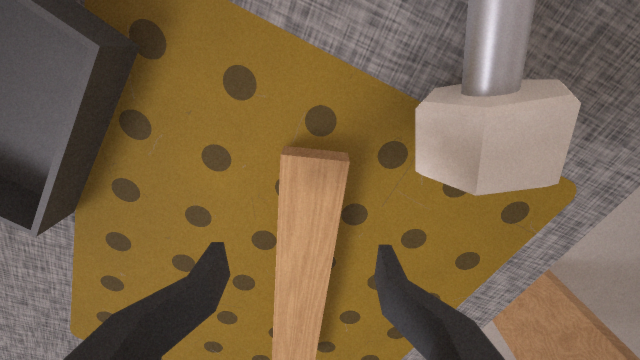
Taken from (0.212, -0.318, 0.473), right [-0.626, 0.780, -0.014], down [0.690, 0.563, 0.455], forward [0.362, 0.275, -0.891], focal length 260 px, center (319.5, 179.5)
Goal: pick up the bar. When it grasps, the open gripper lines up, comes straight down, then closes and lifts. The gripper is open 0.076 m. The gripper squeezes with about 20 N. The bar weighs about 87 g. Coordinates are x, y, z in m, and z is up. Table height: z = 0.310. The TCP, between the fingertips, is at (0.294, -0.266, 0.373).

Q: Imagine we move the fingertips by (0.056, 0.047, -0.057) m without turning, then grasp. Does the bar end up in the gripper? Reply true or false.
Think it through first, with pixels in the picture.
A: Open fingertips: (266, 275) and (357, 277)
Their height above the table: 0.006 m
Way in: clear.
The fingers overlap it by 0.009 m from their tips.
Width at the pads: 0.043 m
Once gripped, the pads press on it head-on.
Weight: about 87 g
Center of mass: (302, 276), 0.001 m horizontally from the middle of where it's gripped
The pads can hold that.
Answer: true
